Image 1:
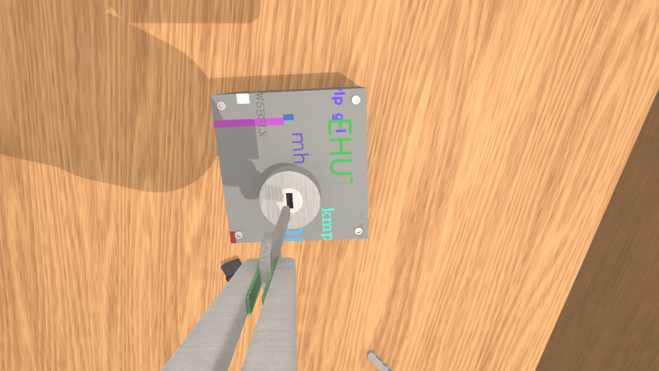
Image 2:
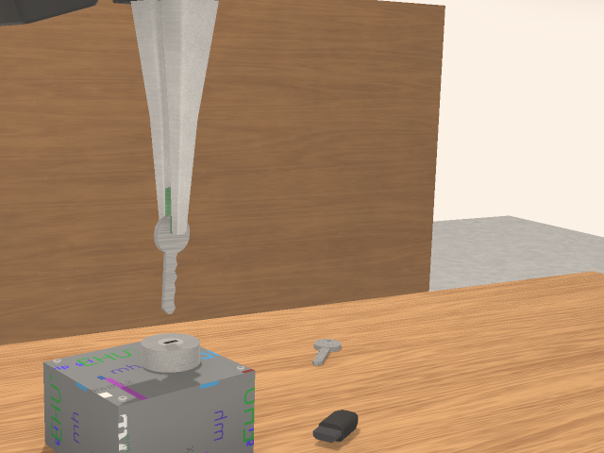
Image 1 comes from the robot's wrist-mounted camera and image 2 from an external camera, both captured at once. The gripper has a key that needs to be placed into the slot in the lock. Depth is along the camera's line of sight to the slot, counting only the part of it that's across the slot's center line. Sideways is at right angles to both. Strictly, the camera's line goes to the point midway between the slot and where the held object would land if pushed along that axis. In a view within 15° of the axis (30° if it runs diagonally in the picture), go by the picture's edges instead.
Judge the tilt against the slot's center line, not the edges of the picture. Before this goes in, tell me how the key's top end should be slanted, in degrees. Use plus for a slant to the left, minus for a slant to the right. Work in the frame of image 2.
+2°
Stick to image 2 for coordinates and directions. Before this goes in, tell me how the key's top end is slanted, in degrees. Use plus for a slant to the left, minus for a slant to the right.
-2°
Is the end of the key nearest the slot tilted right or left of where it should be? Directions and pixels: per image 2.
left
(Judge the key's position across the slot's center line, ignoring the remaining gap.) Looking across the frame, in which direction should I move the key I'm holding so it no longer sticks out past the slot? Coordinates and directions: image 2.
To the right.
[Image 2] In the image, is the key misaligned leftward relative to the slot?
Yes
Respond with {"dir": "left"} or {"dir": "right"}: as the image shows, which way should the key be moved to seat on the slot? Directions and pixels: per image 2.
{"dir": "right"}
